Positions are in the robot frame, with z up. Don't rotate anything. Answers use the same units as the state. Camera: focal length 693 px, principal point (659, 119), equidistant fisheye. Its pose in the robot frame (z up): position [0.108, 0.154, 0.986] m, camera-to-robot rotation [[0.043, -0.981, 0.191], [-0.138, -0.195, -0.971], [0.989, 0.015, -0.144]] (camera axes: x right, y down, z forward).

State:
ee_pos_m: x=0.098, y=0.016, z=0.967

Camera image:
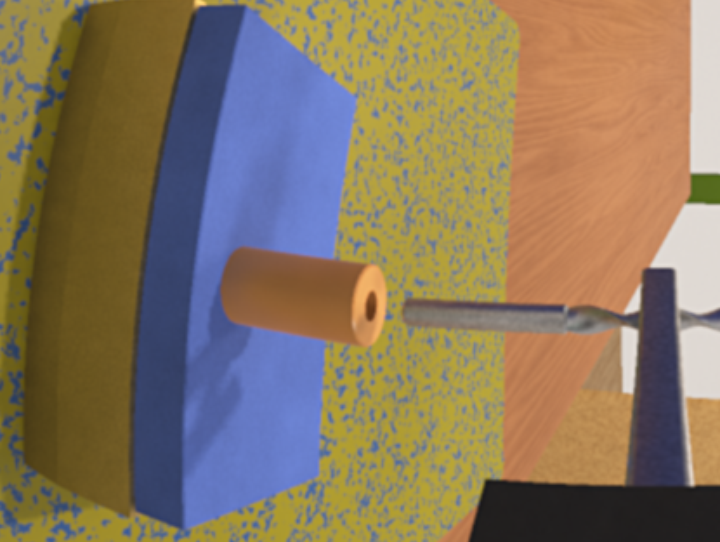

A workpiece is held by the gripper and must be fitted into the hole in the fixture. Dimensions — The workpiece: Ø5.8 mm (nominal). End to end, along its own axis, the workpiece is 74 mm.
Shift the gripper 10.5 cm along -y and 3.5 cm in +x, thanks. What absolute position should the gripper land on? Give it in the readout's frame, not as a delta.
x=0.133, y=-0.089, z=0.967

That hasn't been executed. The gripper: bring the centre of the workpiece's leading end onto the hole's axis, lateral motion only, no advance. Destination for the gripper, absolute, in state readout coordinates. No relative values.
x=0.098, y=0.018, z=0.967
